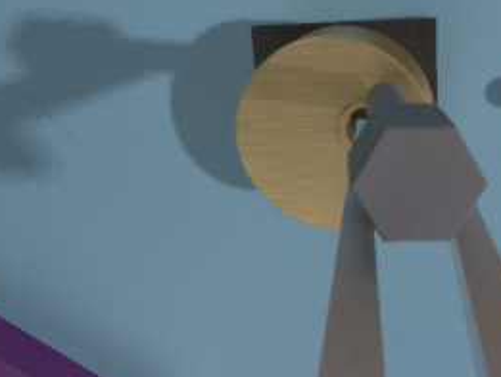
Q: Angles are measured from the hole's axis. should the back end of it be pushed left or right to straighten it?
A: left
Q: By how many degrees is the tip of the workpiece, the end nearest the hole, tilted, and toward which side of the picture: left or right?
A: 8° to the left
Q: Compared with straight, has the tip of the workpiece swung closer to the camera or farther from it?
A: farther
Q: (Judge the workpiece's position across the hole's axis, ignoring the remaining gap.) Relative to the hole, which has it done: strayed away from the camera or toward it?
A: toward
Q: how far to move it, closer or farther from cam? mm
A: farther, 12 mm
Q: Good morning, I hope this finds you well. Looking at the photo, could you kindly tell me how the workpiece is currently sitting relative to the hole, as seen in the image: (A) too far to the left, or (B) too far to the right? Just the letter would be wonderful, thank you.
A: B
